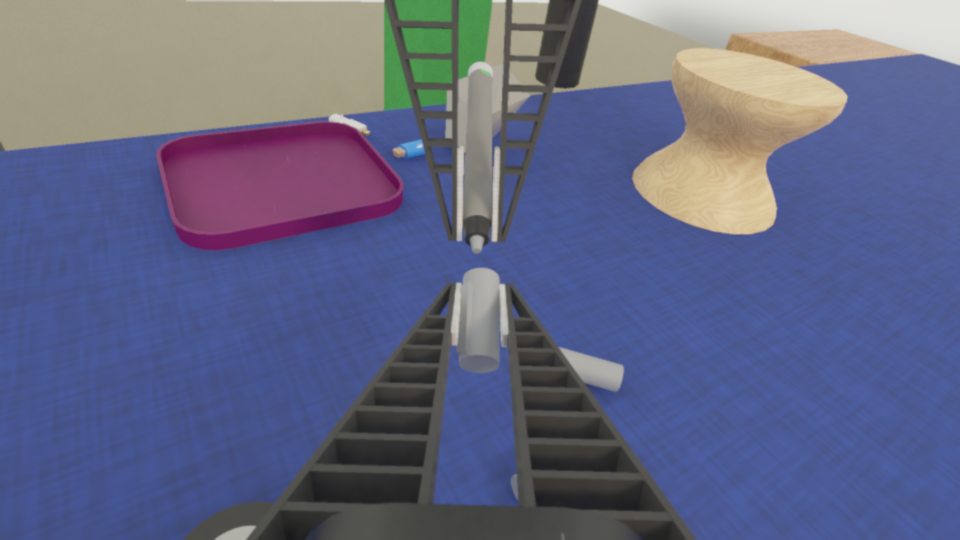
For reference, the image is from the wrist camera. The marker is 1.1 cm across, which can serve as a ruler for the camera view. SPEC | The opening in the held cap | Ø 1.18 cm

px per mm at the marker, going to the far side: 1.5
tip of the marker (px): (476, 250)
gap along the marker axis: 5.5 mm
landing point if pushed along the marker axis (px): (481, 266)
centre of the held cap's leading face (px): (481, 278)
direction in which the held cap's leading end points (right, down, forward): [0.02, -0.80, 0.59]
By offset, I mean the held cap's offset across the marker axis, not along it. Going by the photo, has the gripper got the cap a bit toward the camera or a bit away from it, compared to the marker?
A bit away from the camera, 10.9 mm.
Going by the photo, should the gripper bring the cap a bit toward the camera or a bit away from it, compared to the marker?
A bit toward the camera, 10.9 mm.
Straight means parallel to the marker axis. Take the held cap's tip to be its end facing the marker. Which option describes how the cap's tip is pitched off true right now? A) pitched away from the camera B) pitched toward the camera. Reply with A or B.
A
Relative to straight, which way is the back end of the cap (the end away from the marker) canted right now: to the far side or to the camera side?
Camera side
